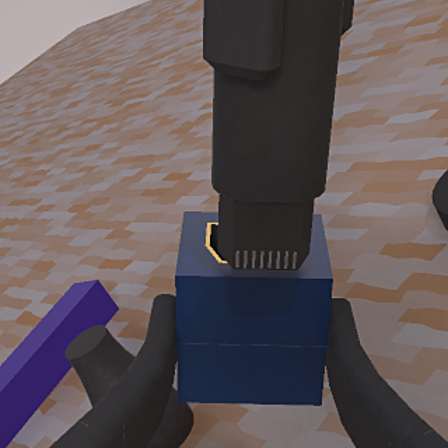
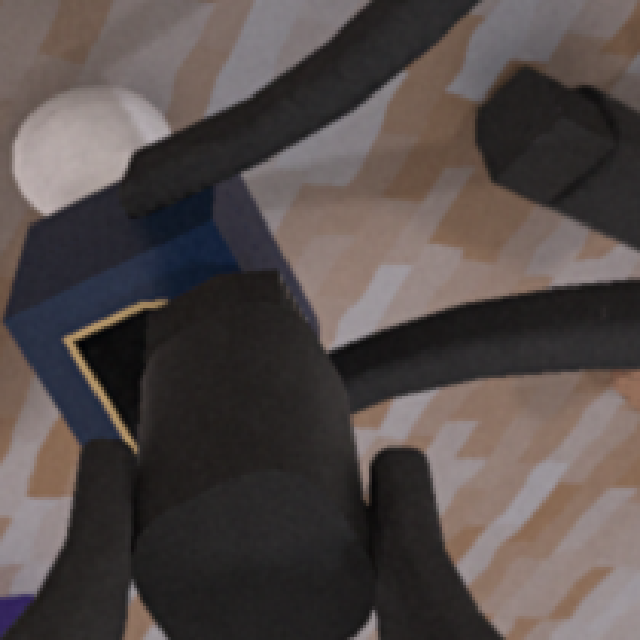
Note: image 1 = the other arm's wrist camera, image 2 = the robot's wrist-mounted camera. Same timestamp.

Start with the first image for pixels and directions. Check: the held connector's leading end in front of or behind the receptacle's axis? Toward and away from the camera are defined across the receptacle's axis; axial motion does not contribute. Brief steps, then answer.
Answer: The first image: leading end at (263, 249), receptacle at (253, 242)
The second image: leading end at (243, 340), receptacle at (166, 374)
Let g be the gap along the axis, d the offset away from the first image's camera, and s the offset to the right in the first image
s ≈ 2.0 mm
In the first image it looks -1.2 mm out along the axis: 0.89 g + 0.46 d = -1.2
In the second image it looks 8.2 mm across the axis (right is positive): -0.86 d - 0.51 s = 8.2
Solving: g = 4.2 mm, d = -10.7 mm
So: In front
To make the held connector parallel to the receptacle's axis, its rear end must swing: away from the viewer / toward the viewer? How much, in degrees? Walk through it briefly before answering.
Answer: If it were straight, the held connector would be seen about 62° from end-on
It's seen about 60° from end-on
Its rear end leans 62 - 60 = 2° toward the viewer, so its leading end points away from the viewer
So: Away, 2 deg
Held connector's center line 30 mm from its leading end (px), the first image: (272, 92)
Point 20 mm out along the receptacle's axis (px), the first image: (256, 147)
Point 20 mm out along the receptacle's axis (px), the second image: (159, 457)
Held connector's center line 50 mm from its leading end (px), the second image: (254, 570)
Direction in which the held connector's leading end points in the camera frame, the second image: [0.01, -0.47, 0.88]
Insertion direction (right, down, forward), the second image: [0.03, -0.49, 0.87]
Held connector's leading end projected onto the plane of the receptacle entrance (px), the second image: (243, 324)
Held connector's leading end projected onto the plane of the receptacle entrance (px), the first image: (262, 269)
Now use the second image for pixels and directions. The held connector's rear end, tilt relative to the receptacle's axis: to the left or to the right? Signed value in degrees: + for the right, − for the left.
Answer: 1
